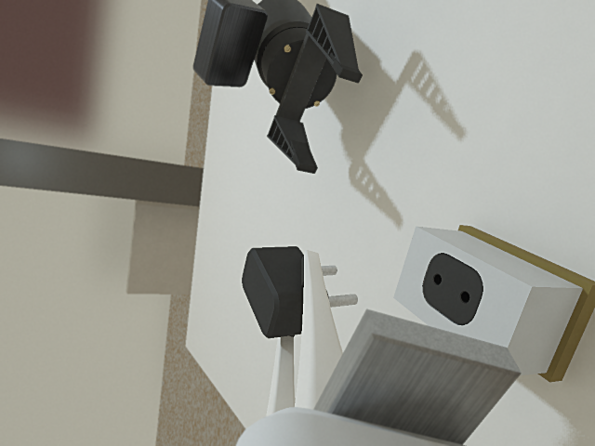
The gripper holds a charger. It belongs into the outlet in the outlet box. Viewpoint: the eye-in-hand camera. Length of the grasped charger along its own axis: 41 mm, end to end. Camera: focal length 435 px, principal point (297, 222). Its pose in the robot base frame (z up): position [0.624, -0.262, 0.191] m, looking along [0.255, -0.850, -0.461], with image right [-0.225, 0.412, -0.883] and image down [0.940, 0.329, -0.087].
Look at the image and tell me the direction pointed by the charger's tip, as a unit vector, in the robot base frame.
[-0.10, -0.02, -1.00]
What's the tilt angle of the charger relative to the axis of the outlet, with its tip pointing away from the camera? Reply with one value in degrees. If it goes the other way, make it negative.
-2
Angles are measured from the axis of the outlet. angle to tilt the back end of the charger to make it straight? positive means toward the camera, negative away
+2°
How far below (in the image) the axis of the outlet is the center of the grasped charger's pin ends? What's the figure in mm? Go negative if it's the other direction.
-1
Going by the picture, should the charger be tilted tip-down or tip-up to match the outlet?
tip-down
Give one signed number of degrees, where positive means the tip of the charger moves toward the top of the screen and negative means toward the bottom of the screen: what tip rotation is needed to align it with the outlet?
-5
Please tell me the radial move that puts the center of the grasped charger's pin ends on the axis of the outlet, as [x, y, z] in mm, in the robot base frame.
[0.1, 1.0, 0.0]
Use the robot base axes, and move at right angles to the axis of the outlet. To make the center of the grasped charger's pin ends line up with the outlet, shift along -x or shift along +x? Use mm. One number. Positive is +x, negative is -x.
0
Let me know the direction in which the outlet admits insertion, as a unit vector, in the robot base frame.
[0.00, 0.00, -1.00]
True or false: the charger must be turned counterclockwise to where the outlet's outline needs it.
True
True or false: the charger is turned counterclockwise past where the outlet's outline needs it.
False
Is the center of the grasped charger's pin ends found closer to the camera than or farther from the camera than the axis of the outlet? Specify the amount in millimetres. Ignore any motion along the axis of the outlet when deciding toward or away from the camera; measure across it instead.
Farther, 1 mm
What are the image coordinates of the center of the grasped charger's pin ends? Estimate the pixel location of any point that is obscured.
(345, 284)
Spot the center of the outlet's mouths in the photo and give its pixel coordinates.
(450, 287)
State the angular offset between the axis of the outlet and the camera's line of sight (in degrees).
43 deg
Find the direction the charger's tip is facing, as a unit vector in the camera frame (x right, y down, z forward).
[0.89, -0.01, 0.45]
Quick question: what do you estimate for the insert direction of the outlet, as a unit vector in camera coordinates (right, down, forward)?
[0.88, 0.09, 0.46]
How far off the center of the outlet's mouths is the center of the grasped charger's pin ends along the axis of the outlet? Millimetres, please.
62 mm
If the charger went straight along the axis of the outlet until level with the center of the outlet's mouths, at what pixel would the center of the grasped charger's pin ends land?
(449, 286)
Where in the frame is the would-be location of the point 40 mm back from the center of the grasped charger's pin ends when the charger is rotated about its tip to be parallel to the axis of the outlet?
(258, 281)
